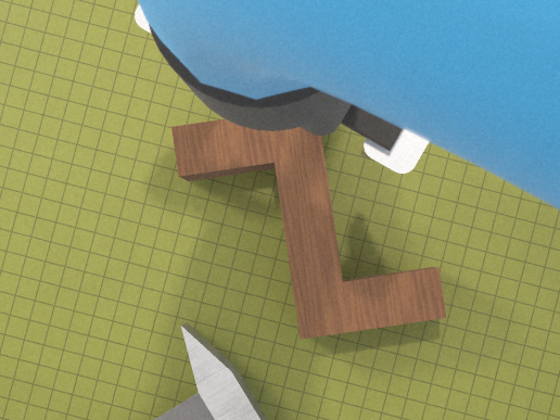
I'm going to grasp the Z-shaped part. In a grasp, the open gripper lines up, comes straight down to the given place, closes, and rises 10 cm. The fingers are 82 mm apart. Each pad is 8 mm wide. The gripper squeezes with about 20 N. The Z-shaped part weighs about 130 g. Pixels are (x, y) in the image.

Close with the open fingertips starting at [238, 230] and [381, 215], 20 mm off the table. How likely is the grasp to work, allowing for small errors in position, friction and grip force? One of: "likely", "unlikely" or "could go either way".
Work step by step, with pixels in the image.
Way in: clear.
The fingers overlap it by 14 mm from their tips.
Width at the pads: 27 mm
Once gripped, the pads press on it head-on.
Weight: about 130 g
Center of mass: [309, 223], 1 mm horizontally from the middle of where it's gripped
The pads can hold that.
Answer: likely
